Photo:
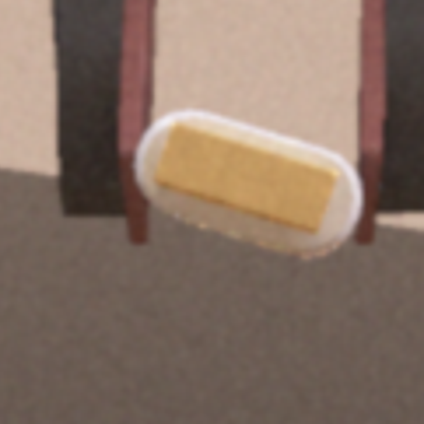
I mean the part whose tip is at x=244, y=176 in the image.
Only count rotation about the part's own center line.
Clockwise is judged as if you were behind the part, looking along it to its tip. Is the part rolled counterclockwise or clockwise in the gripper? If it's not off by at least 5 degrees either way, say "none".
Counterclockwise
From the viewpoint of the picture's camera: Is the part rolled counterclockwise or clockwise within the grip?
Clockwise
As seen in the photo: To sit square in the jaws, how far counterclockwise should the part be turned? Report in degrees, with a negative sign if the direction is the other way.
18
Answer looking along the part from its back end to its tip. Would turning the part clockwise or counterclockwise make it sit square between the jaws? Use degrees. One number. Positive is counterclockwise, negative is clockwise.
-18
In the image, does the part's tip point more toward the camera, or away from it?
Toward
